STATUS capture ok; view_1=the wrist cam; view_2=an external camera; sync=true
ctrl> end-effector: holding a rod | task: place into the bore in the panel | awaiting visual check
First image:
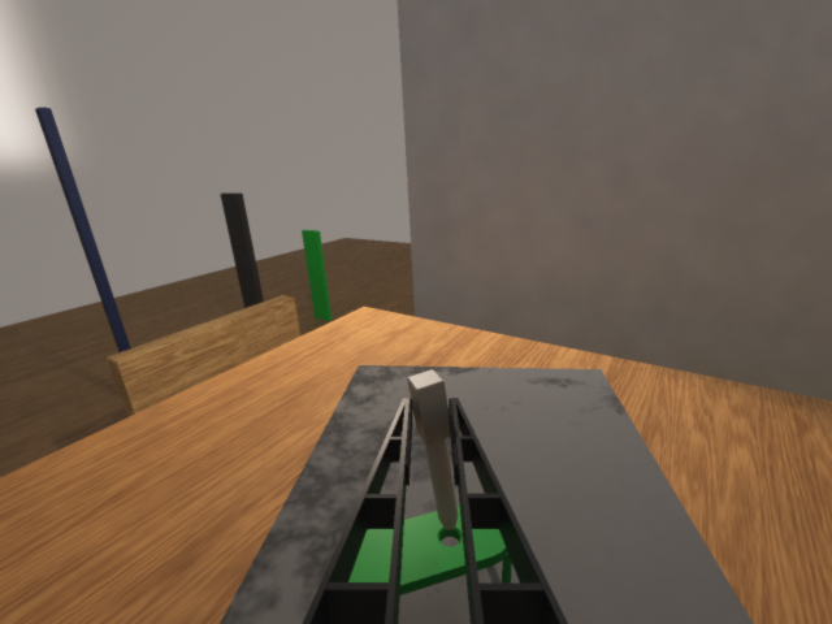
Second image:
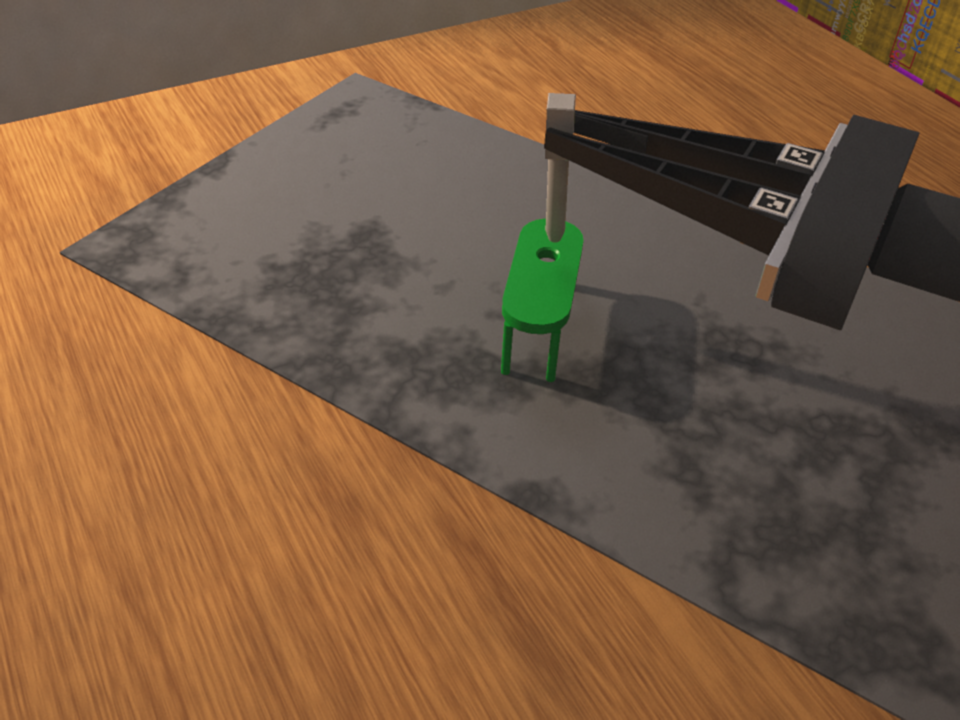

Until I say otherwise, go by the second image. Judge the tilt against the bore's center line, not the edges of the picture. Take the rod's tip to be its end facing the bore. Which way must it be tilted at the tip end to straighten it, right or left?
left

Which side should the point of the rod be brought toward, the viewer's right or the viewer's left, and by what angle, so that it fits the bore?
The viewer's left, 2.5°

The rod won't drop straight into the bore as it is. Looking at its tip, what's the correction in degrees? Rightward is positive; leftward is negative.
-2.5°

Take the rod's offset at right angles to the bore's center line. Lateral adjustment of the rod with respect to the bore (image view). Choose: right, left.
Left

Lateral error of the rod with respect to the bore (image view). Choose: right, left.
Right

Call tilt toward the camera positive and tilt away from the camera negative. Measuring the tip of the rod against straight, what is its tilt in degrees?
-5.4°

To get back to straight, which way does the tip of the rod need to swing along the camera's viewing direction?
Toward the camera

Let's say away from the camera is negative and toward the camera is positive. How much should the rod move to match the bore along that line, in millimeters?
-1.2 mm
